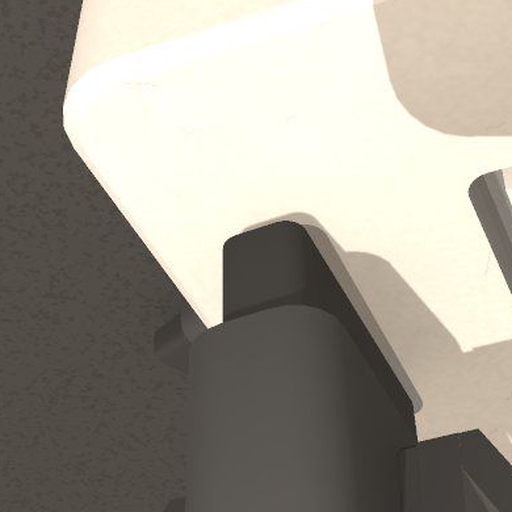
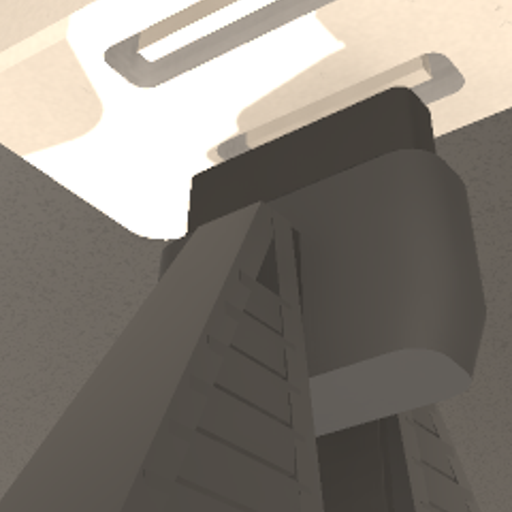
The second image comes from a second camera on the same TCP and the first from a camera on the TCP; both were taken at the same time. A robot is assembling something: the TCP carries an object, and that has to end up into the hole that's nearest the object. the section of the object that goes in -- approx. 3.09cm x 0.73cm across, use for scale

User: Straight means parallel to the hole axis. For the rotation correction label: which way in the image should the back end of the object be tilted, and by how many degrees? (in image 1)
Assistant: Left, 2°
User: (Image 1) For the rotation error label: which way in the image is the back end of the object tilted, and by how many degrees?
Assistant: Right, 2°
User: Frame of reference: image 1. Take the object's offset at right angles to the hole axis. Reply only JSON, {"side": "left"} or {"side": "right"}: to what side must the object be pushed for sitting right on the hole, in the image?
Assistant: {"side": "right"}
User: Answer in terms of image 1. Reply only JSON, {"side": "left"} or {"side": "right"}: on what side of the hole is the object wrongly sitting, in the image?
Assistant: {"side": "left"}
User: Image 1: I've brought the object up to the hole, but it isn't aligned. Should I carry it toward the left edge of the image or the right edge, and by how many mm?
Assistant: The right edge, 1.1 mm
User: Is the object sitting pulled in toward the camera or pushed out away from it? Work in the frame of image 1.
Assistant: Pulled in toward the camera, 4.1 mm.
